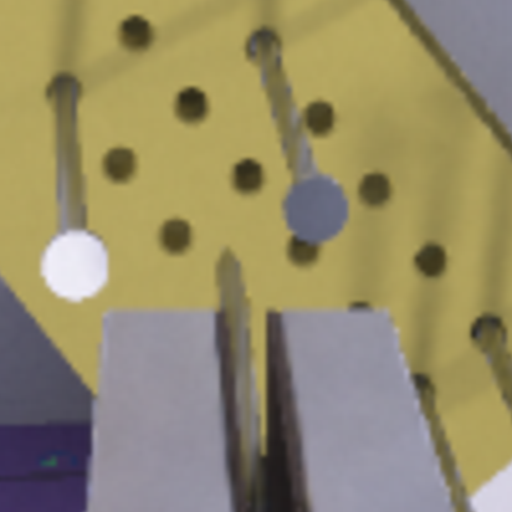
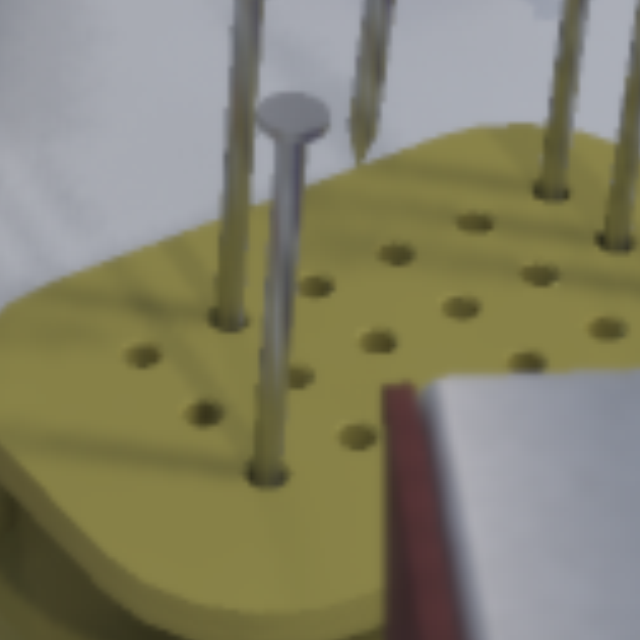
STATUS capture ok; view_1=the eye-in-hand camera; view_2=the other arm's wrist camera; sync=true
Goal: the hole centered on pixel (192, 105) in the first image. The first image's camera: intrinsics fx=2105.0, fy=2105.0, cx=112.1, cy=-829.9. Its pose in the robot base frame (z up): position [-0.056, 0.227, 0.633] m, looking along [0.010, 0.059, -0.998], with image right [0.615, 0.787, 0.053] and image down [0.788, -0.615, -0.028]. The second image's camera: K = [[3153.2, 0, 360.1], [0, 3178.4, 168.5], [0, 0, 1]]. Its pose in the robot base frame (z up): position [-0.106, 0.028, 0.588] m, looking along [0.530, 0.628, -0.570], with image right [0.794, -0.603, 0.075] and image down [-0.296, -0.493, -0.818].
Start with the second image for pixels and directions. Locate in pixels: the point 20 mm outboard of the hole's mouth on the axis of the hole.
(306, 177)
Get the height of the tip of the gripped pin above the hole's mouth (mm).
21 mm
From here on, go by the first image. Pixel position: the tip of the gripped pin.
(226, 249)
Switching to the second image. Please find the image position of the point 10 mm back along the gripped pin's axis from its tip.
(371, 64)
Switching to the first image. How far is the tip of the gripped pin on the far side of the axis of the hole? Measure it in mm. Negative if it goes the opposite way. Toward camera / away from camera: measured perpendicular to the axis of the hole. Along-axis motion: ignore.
4
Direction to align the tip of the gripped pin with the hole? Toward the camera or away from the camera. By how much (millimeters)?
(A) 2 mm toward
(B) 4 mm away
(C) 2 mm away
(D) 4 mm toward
D
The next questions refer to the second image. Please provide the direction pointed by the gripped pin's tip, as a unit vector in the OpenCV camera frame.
[-0.10, 0.78, 0.61]
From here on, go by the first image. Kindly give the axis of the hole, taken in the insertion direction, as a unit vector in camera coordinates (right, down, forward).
[-0.05, 0.03, 1.00]
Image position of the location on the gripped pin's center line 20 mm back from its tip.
(240, 378)
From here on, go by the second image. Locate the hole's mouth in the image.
(291, 374)
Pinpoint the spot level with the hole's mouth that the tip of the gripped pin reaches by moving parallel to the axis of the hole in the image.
(340, 369)
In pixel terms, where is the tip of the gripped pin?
(358, 165)
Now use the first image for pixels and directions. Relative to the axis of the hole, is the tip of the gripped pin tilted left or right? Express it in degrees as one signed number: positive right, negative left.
3
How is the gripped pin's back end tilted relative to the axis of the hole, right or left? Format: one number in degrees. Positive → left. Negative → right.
3
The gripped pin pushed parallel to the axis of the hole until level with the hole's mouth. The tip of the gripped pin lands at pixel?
(204, 147)
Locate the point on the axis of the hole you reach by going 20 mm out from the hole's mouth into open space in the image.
(212, 199)
